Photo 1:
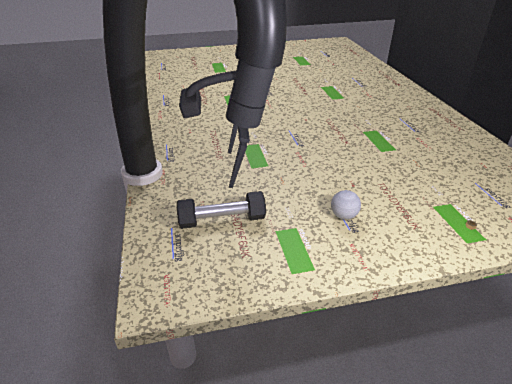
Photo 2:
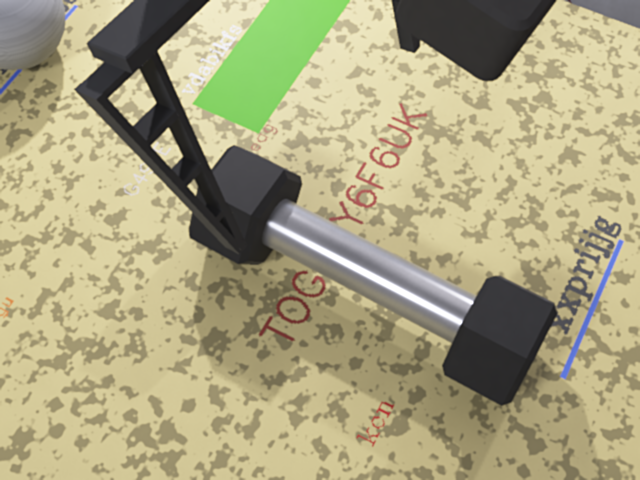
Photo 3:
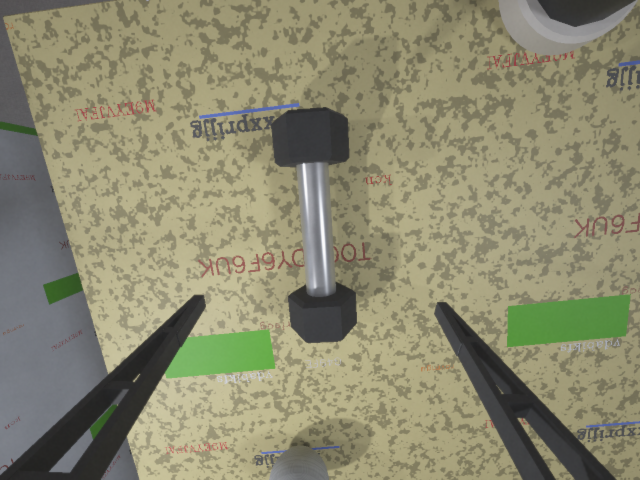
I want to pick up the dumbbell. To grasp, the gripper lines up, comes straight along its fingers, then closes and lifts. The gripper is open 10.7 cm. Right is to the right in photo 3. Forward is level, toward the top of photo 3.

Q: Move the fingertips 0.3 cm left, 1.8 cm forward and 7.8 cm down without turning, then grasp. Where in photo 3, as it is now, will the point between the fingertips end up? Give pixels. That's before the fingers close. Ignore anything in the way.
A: (317, 236)

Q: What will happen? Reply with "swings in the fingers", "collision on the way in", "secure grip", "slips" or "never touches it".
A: slips
